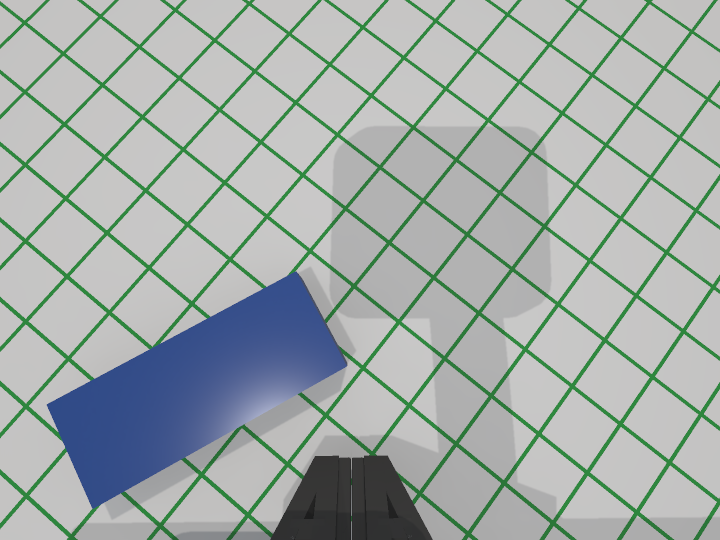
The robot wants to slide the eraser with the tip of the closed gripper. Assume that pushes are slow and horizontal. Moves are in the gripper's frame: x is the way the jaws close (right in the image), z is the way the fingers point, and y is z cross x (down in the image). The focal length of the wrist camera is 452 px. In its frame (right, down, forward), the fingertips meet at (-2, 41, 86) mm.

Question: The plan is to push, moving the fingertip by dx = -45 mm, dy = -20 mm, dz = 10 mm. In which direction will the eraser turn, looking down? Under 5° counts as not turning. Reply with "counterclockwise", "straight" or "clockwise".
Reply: clockwise

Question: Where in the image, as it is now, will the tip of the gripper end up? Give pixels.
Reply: (124, 367)

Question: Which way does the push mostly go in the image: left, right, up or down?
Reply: left

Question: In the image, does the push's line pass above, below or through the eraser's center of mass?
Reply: Below it

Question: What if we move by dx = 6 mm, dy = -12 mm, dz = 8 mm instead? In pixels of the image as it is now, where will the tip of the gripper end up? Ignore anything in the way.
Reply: (383, 408)

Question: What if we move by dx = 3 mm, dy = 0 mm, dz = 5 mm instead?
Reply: (367, 465)
